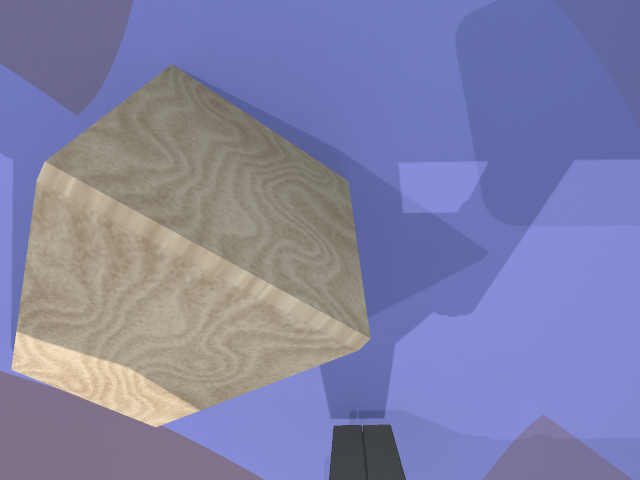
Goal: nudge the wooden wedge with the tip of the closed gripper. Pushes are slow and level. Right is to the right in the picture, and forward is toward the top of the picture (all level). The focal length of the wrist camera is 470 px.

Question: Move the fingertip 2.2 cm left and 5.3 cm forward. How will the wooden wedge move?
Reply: It slides, and turns counterclockwise by about 15° (seen from above).

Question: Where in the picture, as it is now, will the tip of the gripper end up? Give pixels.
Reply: (250, 252)

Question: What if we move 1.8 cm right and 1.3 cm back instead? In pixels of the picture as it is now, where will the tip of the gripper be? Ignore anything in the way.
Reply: (431, 476)
